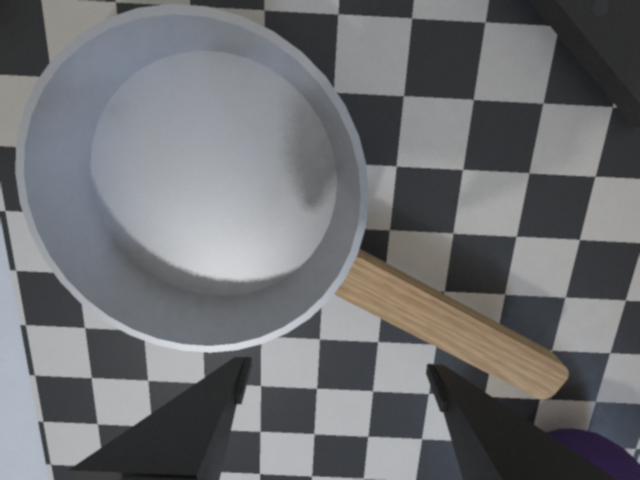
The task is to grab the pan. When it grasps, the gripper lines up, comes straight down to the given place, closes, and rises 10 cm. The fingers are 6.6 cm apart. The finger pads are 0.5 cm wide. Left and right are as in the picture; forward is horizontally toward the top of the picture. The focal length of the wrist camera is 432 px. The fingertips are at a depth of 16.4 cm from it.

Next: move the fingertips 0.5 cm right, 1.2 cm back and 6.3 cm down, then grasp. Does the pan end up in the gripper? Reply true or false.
false

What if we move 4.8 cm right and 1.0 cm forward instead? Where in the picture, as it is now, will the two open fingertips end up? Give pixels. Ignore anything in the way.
[380, 338] and [558, 344]

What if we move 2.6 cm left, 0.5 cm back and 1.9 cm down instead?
[197, 347] and [352, 352]

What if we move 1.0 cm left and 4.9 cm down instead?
[247, 303] and [382, 308]
